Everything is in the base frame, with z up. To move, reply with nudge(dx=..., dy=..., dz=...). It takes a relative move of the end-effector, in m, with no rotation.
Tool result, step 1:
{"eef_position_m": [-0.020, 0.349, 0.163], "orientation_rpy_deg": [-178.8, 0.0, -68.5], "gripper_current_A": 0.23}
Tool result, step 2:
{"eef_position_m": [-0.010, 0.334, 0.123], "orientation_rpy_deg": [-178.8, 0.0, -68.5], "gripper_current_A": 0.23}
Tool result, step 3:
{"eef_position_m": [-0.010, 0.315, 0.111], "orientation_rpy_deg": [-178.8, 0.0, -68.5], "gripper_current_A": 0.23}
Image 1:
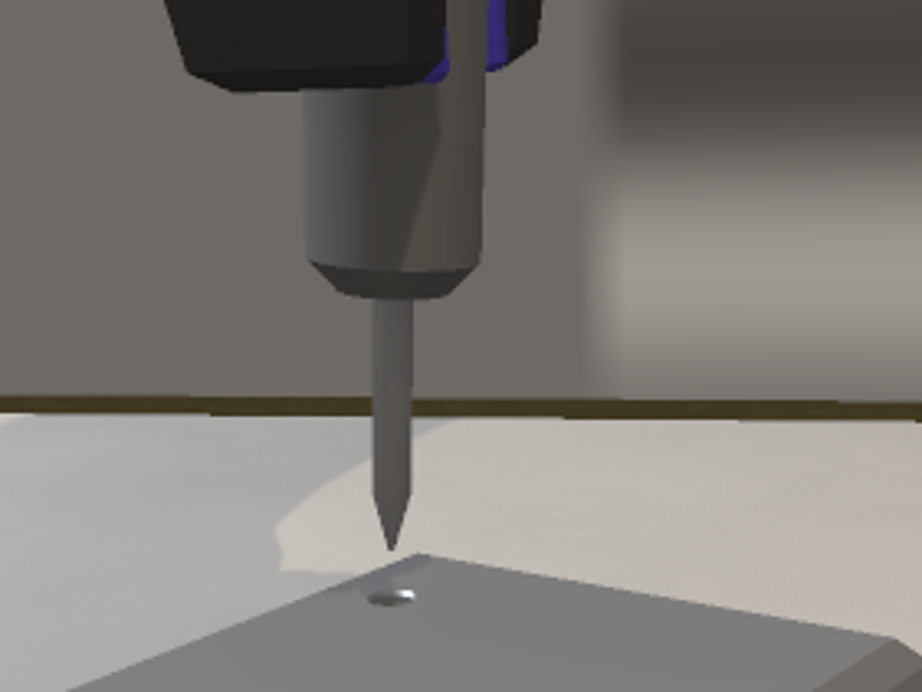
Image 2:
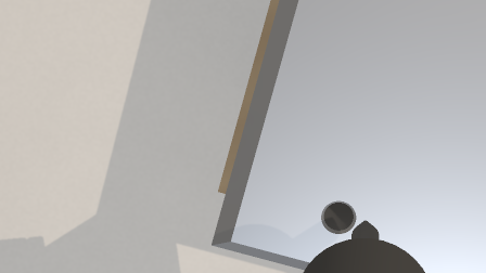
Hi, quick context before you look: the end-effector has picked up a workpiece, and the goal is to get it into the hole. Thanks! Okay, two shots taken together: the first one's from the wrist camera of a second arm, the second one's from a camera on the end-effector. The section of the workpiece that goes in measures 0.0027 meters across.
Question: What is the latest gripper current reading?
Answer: 0.23 A
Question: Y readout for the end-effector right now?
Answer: 0.315
